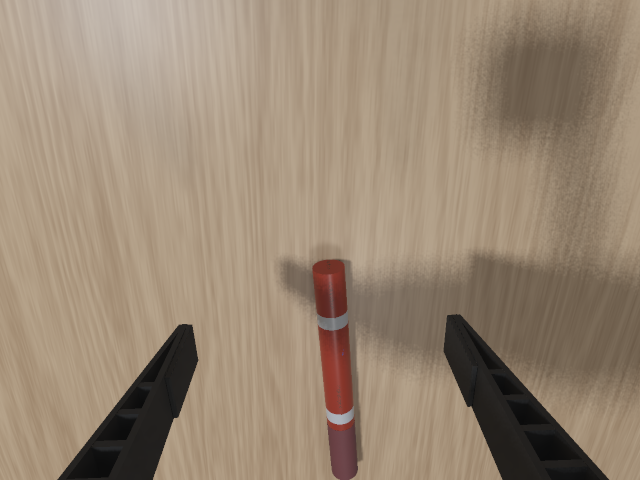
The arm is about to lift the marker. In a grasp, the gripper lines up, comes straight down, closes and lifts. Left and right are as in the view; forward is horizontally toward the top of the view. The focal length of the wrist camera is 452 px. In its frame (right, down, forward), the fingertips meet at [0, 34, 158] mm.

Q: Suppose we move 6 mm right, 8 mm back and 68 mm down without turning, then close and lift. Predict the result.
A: It's held firmly, and lifts cleanly.

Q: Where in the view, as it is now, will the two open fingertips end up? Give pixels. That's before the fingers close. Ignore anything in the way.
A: [241, 271] and [417, 265]

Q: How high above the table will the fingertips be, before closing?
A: 7 mm
